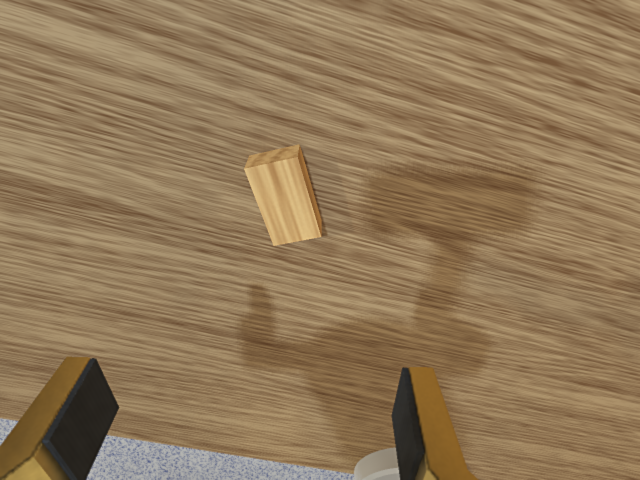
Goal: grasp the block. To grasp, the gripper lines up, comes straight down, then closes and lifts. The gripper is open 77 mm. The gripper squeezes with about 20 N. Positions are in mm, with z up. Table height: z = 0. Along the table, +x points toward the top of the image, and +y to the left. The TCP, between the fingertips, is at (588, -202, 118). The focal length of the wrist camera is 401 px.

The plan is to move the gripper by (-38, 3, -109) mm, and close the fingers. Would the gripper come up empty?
Yes

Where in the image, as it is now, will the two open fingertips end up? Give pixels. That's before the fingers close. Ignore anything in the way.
(214, 249) and (356, 254)

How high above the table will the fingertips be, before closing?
8 mm
